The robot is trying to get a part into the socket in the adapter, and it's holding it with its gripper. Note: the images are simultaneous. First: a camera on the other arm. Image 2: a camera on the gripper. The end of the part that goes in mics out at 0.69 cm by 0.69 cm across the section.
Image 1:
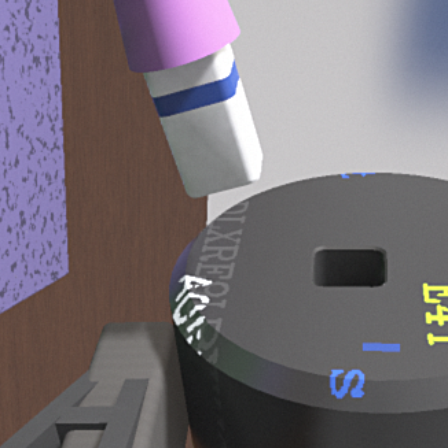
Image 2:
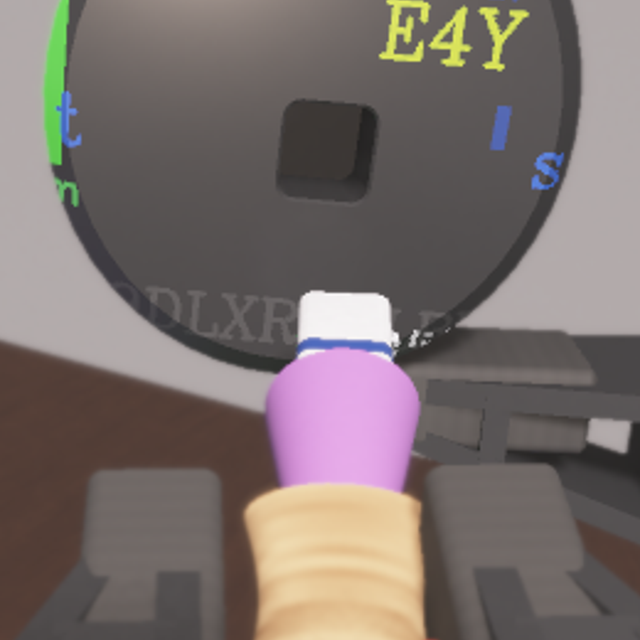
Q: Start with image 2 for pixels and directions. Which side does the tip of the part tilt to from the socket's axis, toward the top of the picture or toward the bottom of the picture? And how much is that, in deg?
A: up, 13 deg

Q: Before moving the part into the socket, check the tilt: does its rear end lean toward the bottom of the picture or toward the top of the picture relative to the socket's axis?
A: down

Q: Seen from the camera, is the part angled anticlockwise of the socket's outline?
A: Yes

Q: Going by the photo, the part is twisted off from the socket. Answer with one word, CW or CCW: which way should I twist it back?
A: CW

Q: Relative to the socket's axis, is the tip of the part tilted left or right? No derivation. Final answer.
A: right

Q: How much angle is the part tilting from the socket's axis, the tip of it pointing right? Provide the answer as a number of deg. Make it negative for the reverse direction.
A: 4

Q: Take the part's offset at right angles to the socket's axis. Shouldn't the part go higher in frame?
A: Yes

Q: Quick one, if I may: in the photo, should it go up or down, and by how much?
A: Up, 11.7 mm

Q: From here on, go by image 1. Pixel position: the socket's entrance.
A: (348, 265)

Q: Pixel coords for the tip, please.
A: (226, 176)

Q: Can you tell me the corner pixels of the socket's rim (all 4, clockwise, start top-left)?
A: (315, 246), (384, 247), (385, 286), (311, 285)

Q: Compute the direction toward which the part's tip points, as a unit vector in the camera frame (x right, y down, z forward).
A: [0.26, 0.76, 0.59]

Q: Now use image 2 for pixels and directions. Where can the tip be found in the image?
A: (342, 332)

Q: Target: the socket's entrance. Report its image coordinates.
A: (327, 153)

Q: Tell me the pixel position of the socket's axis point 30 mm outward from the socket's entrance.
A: (365, 227)

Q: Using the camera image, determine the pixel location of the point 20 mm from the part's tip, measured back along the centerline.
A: (341, 475)

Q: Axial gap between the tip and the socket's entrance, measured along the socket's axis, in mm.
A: 10.7 mm

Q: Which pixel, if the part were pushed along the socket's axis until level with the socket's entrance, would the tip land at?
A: (330, 299)

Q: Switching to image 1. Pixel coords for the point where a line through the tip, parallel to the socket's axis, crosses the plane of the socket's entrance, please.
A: (235, 274)

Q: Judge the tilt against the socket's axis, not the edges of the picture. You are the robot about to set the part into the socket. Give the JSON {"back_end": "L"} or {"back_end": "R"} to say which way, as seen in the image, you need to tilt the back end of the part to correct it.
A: {"back_end": "R"}

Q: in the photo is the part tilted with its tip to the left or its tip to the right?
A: right
